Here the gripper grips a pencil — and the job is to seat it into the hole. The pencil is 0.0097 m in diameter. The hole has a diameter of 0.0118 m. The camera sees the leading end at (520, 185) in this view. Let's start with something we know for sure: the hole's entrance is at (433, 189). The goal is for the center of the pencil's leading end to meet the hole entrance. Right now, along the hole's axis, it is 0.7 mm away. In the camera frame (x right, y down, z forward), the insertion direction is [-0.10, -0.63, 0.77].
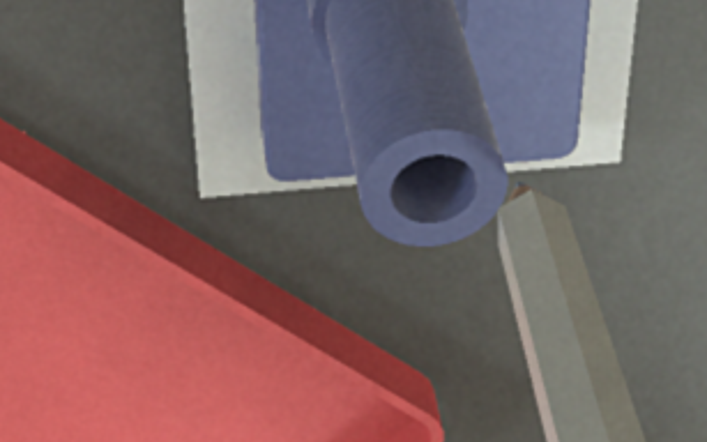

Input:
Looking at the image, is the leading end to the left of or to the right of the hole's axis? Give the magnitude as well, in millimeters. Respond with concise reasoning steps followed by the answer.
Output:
Leading end at (520, 185), hole at (433, 189)
Gap along the axis ≈ 0.7 mm
Pushed straight in, it lands at (519, 182)
Its miss has a component of 83.8 px to the right
Scale that way ≈ 7.54 px/mm
Offset = 83.8 / 7.54 = 11.1 mm
Answer: Right, 11.1 mm
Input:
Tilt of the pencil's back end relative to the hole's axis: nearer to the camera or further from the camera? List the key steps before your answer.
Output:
If it were straight, the pencil would be seen about 41° from end-on
It's seen about 25° from end-on
Its back end leans 41 - 25 = 16° nearer to the camera, so its leading end points further from the camera
Answer: Nearer
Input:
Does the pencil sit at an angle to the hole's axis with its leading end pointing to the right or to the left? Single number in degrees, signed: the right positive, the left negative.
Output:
1
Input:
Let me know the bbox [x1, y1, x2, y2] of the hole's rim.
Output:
[390, 154, 477, 223]
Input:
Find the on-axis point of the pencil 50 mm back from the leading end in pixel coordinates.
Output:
(574, 373)
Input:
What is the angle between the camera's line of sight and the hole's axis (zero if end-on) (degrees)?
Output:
40°
